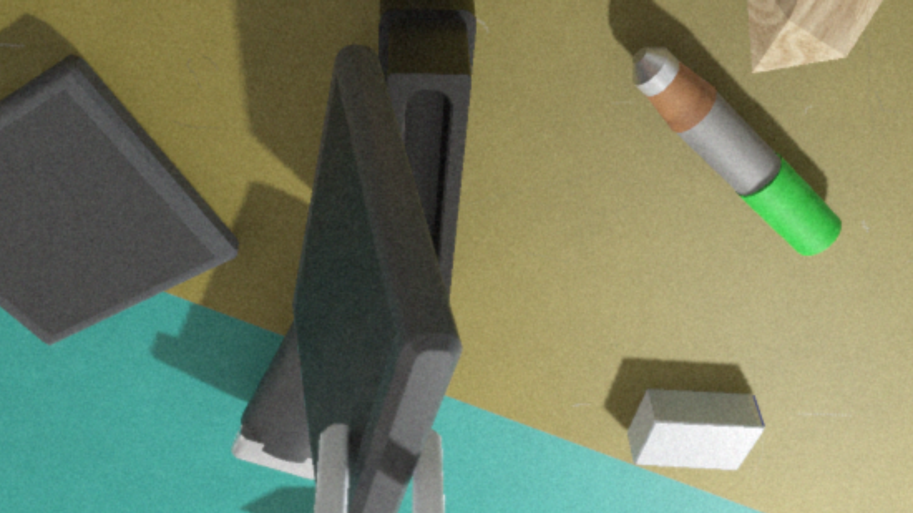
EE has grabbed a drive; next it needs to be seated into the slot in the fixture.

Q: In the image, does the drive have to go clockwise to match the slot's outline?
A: No.
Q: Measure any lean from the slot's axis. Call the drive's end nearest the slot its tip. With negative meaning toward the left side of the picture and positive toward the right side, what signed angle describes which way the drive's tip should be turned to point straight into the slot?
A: +10°
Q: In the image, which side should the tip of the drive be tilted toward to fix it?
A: Right
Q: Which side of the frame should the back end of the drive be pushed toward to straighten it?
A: Left
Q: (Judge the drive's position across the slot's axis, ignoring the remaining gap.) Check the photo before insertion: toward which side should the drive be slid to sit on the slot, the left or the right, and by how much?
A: The right, 18.5 mm
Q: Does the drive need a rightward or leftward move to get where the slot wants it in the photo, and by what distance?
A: Rightward, 18.5 mm
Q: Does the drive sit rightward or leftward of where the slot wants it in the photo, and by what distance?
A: Leftward, 18.5 mm
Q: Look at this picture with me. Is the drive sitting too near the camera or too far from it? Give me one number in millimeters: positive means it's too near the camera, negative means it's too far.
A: +15.9 mm
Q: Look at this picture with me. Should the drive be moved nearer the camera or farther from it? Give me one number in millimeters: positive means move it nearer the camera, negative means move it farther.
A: -15.9 mm
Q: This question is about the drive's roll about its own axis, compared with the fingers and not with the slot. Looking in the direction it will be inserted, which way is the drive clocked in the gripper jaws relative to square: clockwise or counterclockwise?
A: Clockwise
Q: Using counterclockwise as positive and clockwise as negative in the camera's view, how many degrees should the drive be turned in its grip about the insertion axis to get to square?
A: +11°
